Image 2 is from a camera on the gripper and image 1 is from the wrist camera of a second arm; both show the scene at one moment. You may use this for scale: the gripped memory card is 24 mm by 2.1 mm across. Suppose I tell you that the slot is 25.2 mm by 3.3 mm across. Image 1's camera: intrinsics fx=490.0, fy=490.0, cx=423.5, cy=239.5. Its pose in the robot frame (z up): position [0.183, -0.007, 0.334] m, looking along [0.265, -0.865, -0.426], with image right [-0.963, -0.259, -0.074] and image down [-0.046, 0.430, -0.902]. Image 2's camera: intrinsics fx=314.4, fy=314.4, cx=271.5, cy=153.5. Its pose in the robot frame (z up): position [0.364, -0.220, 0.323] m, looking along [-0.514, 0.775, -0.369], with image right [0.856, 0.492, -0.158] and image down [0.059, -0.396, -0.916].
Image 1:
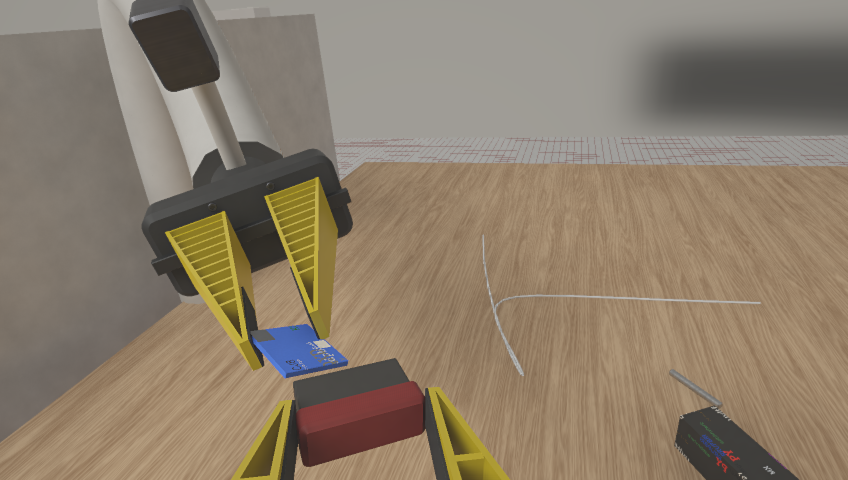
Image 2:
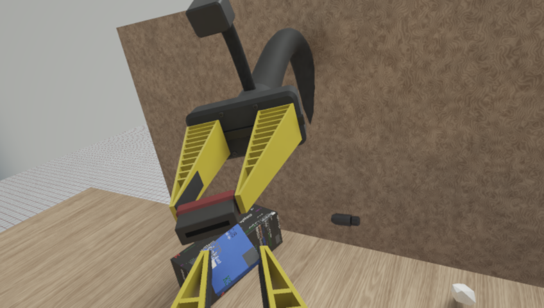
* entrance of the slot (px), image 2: [207, 229]
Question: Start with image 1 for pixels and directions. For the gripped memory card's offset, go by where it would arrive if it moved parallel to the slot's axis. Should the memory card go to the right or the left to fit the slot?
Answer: It should go to the right.
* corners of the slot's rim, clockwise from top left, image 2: [184, 233], [228, 220], [230, 224], [186, 238]
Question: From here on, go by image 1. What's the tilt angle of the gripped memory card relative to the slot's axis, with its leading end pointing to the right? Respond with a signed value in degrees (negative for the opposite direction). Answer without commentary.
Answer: 16.9
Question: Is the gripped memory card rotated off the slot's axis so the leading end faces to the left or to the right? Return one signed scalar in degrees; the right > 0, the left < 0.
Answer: 16.9
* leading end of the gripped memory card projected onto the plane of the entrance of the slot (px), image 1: [325, 390]
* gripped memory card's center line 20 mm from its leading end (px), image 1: [292, 343]
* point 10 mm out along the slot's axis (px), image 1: [340, 366]
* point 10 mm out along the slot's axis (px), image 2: [206, 240]
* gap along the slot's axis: 11.7 mm
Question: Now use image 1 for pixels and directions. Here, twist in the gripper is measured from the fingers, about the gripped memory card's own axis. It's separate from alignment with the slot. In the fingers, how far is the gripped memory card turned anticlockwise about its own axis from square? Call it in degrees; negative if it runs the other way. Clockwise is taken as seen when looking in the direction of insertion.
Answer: 29.8
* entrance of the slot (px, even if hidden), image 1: [347, 383]
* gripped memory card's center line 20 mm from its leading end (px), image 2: [231, 261]
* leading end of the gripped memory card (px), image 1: [318, 369]
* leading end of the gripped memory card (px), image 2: [219, 239]
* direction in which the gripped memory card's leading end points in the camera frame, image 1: [0.64, 0.29, -0.71]
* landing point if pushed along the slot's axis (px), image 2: [220, 226]
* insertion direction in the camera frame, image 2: [-0.13, -0.38, 0.92]
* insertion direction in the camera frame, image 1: [0.38, 0.34, -0.86]
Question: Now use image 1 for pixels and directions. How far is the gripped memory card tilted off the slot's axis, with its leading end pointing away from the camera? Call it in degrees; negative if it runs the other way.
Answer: 4.2
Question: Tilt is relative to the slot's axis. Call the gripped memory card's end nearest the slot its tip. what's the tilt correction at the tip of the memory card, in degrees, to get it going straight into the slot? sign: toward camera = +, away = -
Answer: +4.2°
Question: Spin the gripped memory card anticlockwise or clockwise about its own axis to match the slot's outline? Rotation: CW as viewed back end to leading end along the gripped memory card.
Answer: clockwise
